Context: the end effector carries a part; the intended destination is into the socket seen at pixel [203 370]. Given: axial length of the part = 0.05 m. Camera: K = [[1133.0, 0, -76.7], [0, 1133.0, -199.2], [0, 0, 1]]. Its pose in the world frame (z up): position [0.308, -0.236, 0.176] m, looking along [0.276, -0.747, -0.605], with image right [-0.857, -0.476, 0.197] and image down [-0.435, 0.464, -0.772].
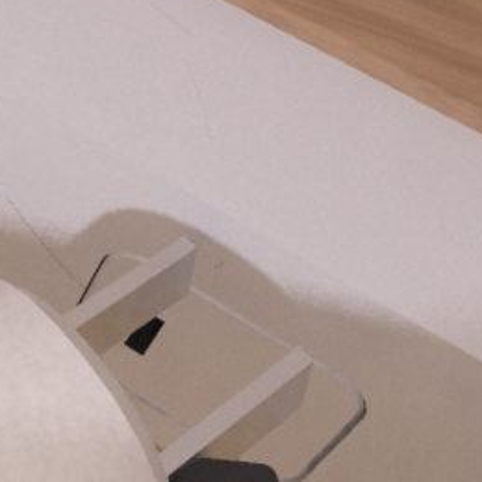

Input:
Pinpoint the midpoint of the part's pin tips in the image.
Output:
[243, 315]

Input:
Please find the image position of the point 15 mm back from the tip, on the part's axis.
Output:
[111, 412]

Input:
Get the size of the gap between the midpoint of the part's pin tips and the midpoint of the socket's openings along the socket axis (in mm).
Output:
5.2

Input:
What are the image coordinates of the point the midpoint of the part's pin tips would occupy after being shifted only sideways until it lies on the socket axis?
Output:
[187, 416]

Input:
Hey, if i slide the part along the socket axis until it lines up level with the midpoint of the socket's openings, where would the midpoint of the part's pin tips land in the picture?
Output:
[259, 269]

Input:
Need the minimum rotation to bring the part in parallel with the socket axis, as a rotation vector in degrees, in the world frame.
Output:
[6, 0, 27]

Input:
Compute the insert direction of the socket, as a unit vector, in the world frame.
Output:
[0.00, -1.00, 0.00]

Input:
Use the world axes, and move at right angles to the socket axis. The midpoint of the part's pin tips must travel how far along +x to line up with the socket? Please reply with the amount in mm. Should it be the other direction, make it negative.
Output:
-1.2

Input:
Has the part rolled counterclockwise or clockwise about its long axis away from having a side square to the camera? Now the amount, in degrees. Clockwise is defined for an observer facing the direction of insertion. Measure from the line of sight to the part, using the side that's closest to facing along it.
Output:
22° counterclockwise

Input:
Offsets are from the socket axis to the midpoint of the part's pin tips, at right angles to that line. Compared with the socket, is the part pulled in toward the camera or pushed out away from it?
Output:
Pulled in

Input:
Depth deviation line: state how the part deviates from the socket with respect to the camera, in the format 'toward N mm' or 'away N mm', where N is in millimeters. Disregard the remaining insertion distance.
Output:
toward 17.6 mm

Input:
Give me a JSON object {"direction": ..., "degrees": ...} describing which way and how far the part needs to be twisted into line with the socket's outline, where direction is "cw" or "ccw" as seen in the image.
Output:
{"direction": "cw", "degrees": 14}

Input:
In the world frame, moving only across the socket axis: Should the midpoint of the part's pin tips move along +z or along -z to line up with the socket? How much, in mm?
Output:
17.6 mm -z

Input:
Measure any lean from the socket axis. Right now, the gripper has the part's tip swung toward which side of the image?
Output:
Right

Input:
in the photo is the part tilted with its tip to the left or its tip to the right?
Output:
right
